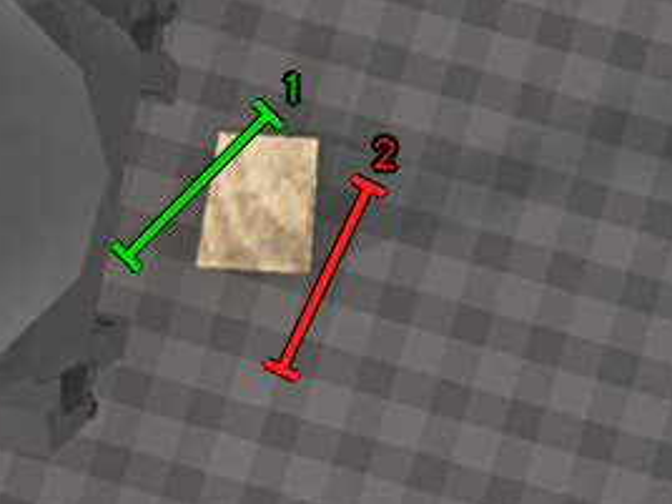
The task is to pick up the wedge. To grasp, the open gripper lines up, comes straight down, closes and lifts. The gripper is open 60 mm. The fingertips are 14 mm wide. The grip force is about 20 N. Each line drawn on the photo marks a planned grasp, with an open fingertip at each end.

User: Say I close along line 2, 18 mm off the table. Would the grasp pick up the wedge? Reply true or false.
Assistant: false
